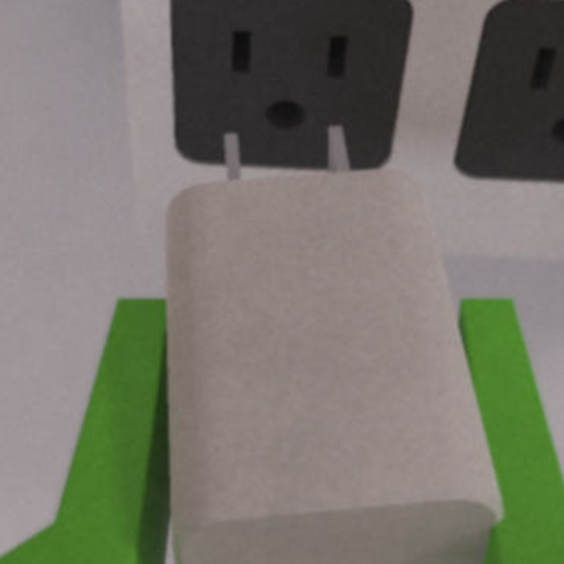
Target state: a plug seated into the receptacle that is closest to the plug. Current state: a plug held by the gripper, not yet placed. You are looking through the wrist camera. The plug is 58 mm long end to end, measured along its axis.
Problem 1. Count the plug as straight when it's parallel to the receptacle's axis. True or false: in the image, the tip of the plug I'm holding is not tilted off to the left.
False
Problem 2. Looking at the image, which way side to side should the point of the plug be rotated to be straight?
Right
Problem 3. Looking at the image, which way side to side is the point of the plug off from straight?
Left
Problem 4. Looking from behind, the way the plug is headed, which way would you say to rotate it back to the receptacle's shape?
Clockwise.
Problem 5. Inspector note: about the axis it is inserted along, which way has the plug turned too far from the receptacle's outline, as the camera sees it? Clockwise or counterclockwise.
counterclockwise
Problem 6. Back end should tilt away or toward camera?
away
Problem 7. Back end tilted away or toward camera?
toward
